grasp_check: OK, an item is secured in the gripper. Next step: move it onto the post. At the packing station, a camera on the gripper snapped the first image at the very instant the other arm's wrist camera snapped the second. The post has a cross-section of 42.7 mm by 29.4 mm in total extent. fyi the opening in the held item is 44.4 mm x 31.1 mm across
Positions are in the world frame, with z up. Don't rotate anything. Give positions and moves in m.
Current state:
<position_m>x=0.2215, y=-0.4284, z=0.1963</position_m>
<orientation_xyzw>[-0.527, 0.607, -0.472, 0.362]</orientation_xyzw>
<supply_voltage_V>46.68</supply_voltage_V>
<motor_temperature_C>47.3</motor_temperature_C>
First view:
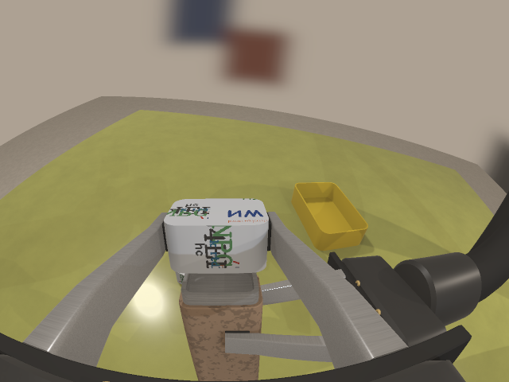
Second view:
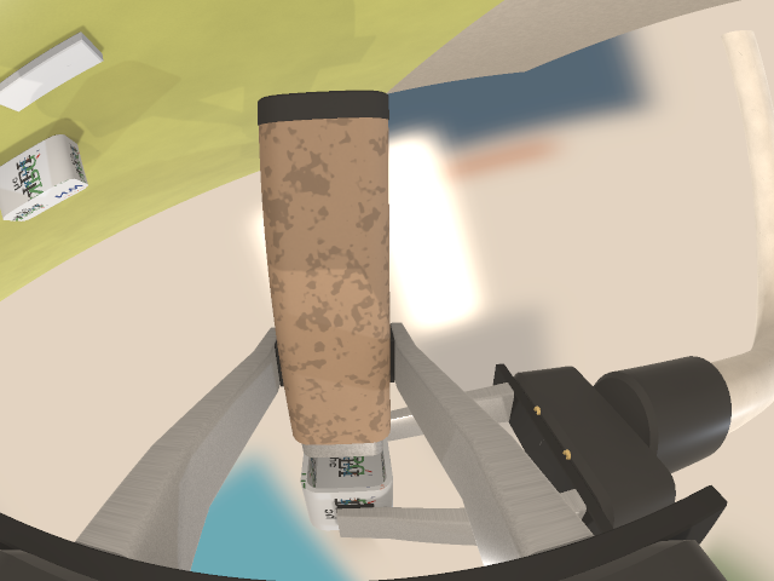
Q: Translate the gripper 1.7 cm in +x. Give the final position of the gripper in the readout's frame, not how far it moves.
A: x=0.2385, y=-0.4284, z=0.1963
